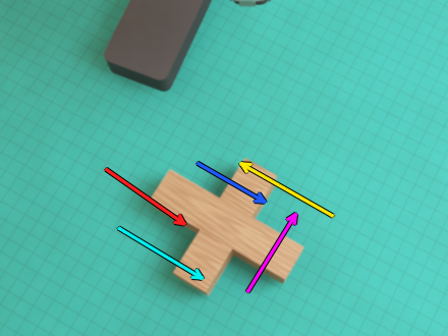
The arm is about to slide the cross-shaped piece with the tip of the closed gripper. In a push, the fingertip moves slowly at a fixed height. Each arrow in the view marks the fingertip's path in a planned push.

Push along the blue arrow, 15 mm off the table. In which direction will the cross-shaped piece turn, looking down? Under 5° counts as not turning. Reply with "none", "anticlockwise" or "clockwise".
clockwise
